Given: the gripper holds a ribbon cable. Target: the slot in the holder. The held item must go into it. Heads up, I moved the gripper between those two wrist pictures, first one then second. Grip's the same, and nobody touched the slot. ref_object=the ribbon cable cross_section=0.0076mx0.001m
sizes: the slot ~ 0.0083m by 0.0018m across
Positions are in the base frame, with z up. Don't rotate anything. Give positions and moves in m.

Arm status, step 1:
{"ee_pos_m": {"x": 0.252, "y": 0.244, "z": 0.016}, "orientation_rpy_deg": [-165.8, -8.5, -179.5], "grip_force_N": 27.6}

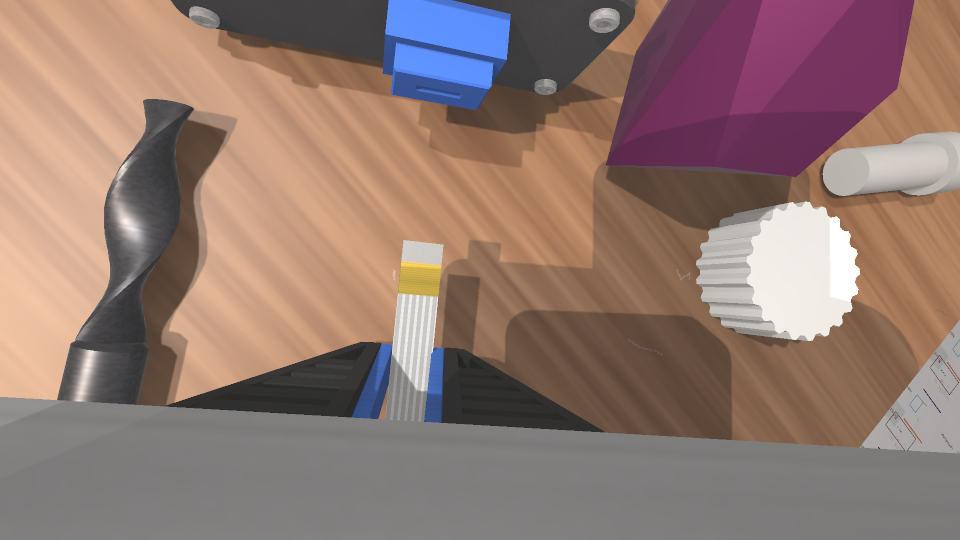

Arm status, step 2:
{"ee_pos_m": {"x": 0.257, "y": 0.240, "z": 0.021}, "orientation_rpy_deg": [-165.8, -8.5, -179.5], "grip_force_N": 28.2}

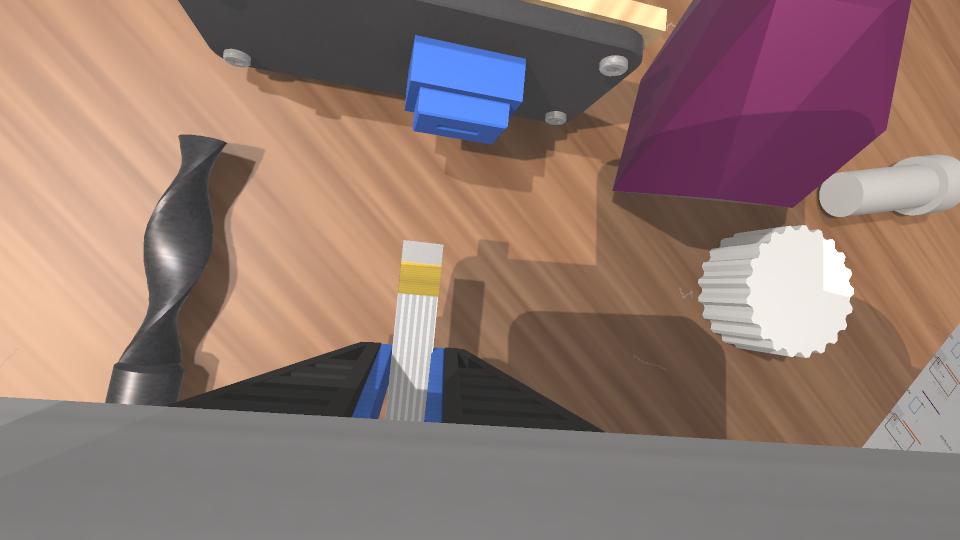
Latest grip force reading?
28.2 N
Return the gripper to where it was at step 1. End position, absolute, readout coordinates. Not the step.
{"x": 0.252, "y": 0.244, "z": 0.016}
